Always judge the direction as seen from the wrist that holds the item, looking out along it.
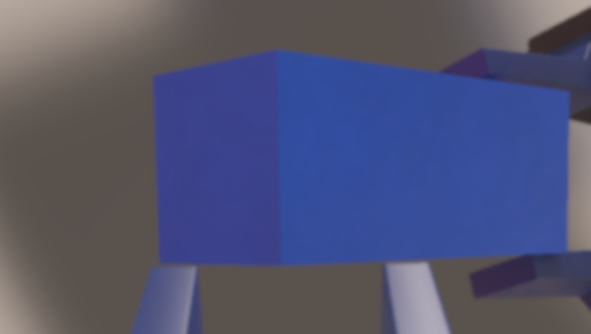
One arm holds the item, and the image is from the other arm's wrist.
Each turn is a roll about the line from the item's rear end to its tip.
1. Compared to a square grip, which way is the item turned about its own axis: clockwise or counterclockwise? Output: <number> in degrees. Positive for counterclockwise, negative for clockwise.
16
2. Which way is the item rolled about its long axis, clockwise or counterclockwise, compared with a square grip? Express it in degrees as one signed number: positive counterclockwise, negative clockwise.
16
